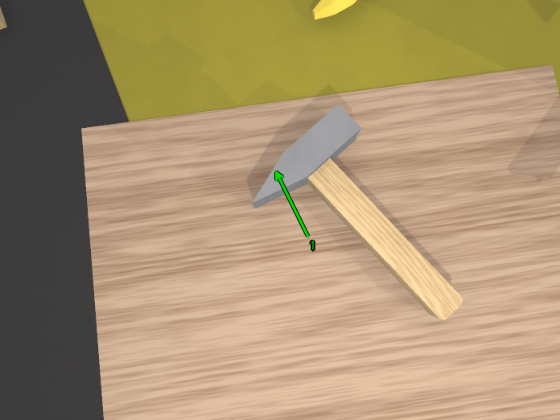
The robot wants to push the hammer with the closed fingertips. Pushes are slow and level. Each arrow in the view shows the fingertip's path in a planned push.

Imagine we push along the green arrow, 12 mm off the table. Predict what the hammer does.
It slides, and turns clockwise by about 20° (seen from above).
